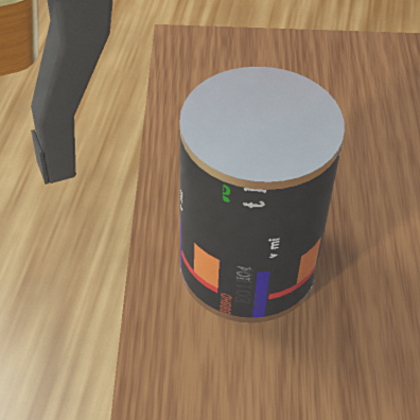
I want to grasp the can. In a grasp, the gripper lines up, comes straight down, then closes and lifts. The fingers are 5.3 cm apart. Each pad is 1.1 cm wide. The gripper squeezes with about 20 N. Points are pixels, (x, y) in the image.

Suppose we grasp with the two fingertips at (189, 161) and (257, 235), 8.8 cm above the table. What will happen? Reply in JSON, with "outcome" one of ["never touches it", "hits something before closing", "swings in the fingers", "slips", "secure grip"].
{"outcome": "hits something before closing"}
